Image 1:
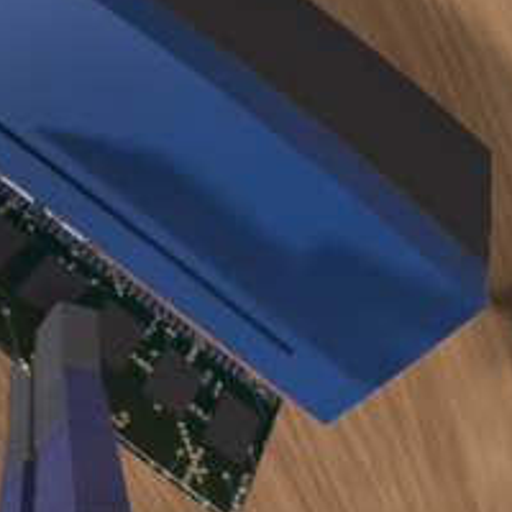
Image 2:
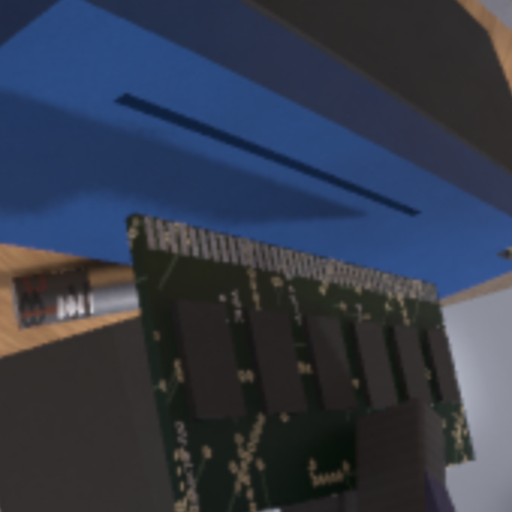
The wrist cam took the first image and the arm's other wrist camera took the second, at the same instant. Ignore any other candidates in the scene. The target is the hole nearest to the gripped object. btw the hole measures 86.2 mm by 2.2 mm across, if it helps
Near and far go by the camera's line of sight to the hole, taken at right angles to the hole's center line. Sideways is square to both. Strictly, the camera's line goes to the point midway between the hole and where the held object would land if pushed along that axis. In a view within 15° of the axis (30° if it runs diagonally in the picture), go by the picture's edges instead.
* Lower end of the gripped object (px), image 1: (116, 271)
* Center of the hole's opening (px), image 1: (137, 232)
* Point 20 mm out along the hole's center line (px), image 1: (96, 284)
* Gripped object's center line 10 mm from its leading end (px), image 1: (95, 297)
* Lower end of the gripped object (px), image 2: (321, 258)
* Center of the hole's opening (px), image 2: (306, 169)
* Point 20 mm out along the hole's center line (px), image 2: (341, 288)
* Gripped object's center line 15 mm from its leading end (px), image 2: (342, 355)
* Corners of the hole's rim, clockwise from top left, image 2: (120, 104), (134, 96), (419, 211), (409, 215)
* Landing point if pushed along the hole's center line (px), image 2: (296, 170)
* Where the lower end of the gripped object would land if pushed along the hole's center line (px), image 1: (145, 232)
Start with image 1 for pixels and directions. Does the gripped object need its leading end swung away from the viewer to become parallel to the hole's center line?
No
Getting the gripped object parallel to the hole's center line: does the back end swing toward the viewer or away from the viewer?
Away
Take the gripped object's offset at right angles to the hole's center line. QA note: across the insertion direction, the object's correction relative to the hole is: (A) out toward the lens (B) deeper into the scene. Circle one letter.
B
